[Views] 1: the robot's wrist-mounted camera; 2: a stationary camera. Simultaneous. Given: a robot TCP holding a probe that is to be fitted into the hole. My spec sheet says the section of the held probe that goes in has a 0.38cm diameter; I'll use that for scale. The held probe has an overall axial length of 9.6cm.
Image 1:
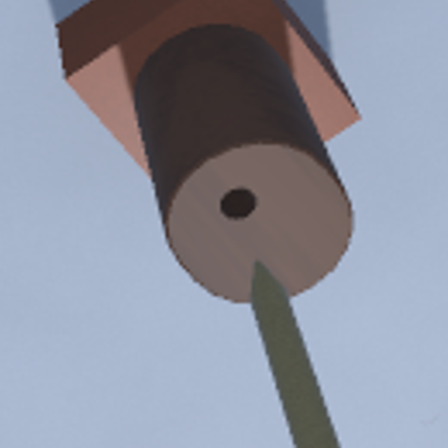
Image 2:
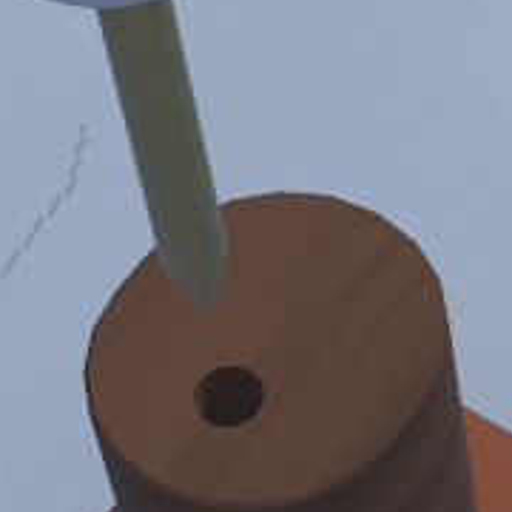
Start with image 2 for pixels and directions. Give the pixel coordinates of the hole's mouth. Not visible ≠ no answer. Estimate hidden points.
(228, 396)
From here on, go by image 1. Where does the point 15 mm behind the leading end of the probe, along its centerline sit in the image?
(289, 361)
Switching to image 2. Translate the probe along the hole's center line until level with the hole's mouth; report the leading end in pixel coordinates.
(229, 397)
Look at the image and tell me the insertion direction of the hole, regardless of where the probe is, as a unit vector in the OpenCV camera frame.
[-0.03, 0.52, 0.85]
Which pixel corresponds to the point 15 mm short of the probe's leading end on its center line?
(171, 160)
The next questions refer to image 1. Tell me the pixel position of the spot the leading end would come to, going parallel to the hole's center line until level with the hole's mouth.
(237, 203)
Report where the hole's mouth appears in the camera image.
(238, 203)
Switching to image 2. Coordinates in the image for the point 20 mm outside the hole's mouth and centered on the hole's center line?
(183, 211)
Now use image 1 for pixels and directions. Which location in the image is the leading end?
(256, 261)
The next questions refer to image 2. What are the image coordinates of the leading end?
(206, 306)
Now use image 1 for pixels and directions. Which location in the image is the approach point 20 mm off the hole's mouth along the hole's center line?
(278, 324)
